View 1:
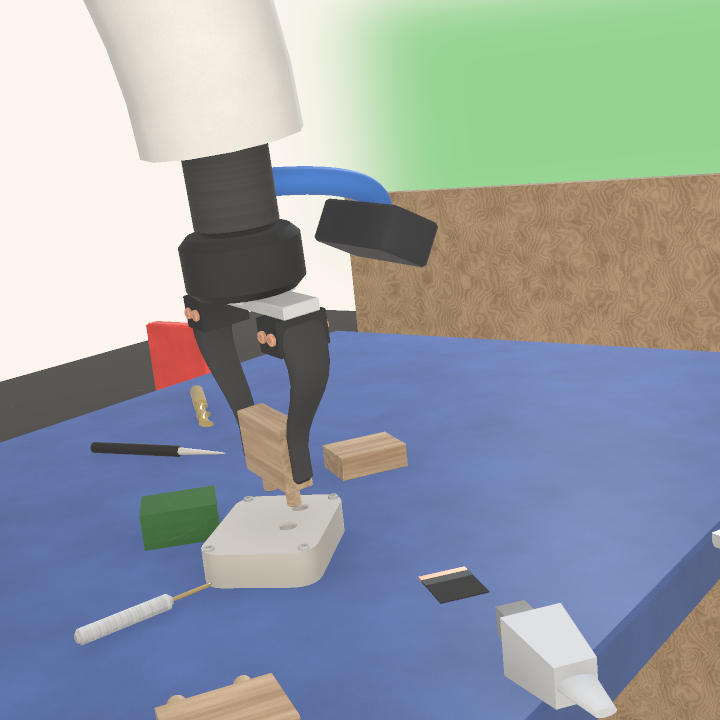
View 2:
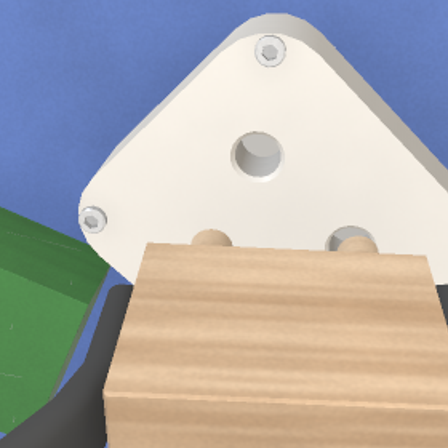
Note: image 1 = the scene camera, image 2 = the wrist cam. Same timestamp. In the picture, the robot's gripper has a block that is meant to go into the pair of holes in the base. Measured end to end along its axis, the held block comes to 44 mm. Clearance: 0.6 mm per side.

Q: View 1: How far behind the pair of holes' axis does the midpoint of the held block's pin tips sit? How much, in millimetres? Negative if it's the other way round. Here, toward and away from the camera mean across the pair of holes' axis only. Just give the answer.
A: 1.1

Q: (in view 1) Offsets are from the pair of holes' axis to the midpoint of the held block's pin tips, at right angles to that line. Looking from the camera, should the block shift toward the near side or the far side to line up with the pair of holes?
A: Near side

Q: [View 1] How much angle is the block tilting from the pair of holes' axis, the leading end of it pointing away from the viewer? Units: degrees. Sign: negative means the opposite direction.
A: 5

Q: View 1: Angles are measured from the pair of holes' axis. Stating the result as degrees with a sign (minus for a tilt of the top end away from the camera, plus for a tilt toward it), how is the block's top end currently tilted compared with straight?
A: +5°

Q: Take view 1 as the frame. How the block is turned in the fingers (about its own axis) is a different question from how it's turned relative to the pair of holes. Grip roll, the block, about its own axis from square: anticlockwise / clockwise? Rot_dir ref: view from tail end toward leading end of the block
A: clockwise

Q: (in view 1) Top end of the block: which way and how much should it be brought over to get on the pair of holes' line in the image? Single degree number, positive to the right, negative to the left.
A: 2°

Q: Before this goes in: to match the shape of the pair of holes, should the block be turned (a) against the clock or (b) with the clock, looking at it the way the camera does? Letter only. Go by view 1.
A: b

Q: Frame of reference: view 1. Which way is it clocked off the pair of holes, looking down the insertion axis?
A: Counterclockwise
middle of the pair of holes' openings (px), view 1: [293, 516]
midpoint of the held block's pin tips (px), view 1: [282, 496]
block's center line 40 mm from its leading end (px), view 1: [270, 424]
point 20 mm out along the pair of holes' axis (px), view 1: [289, 479]
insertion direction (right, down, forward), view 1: [0.10, 0.97, 0.22]
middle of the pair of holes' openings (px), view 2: [305, 204]
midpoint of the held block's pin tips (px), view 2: [284, 248]
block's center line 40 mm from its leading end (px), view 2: [284, 419]
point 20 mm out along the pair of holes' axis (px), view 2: [300, 257]
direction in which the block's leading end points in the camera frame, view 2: [0.00, -0.50, 0.86]
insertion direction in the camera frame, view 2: [0.06, -0.43, 0.90]
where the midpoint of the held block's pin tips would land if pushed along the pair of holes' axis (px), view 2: [288, 219]
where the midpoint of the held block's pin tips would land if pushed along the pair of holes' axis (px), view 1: [285, 516]

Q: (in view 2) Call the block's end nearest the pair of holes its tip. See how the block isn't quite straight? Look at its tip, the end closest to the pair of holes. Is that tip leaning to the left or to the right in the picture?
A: Left

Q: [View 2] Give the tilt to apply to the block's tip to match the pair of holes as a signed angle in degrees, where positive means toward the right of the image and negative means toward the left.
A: +4°
